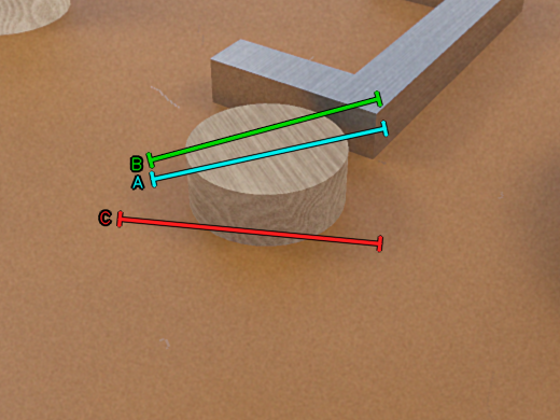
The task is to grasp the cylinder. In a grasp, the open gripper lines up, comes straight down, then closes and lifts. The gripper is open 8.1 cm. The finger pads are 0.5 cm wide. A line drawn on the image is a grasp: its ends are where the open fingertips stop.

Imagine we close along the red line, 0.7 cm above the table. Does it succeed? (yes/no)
no
